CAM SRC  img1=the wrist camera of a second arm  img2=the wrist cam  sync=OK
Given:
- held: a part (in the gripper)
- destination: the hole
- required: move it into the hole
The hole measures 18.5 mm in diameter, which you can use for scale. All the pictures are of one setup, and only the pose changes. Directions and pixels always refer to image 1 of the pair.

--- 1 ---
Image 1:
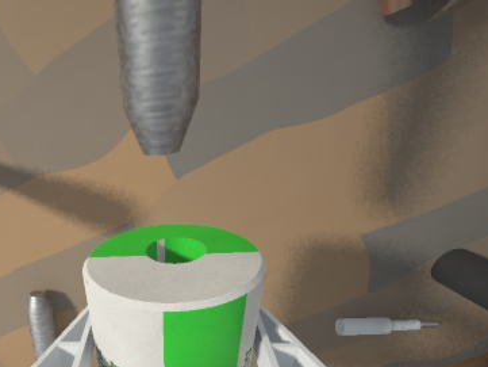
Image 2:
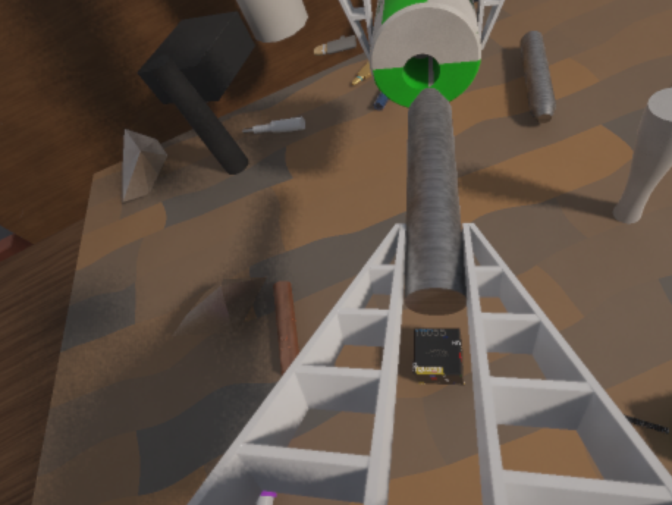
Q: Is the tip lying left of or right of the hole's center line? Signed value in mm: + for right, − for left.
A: -3.6

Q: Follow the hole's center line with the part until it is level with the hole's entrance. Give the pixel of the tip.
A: (163, 257)

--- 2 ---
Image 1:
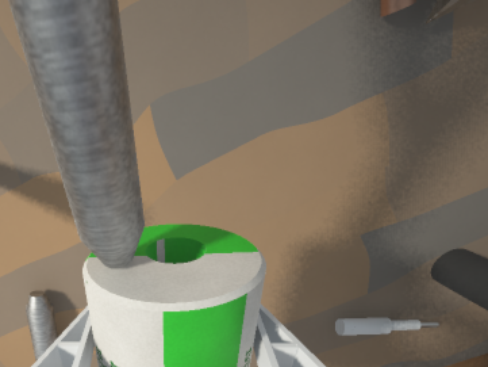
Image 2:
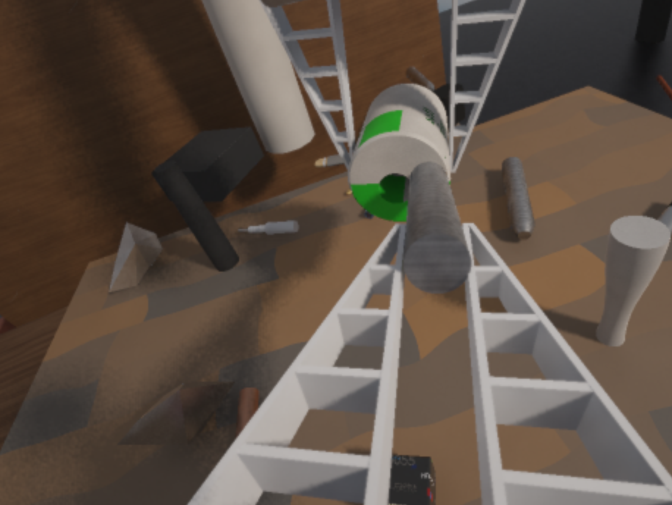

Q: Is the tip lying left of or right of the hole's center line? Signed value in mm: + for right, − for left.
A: -17.4

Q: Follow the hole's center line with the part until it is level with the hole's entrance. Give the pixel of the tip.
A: (118, 264)

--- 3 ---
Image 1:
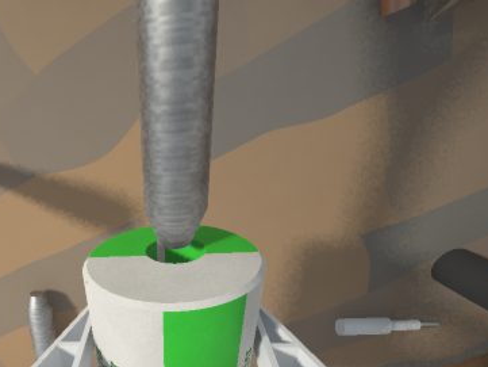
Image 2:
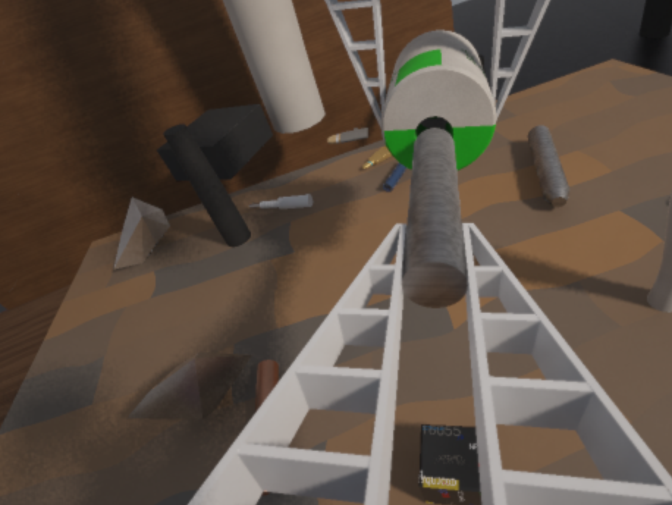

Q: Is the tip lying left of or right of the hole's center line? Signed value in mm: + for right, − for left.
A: 0.0

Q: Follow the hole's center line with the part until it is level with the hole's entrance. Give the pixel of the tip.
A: (175, 249)

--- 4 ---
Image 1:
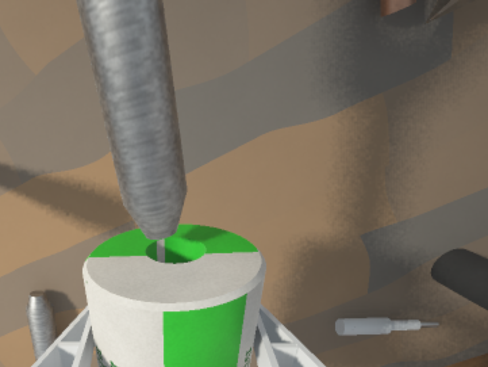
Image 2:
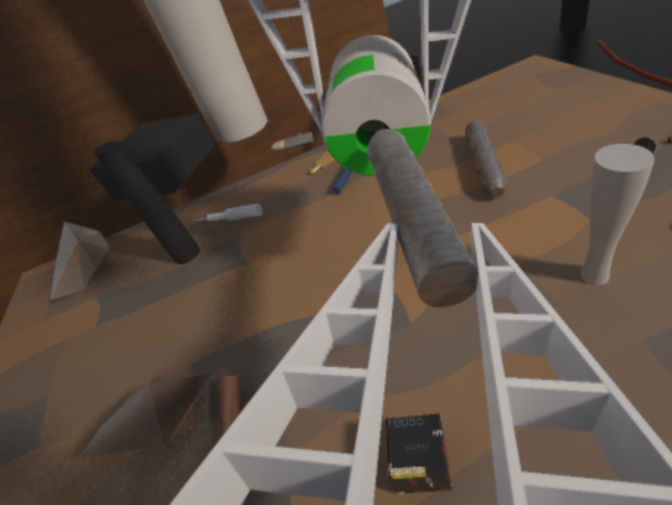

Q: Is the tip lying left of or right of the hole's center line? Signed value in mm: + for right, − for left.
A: -4.2

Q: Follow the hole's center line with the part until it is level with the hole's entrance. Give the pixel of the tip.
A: (161, 253)
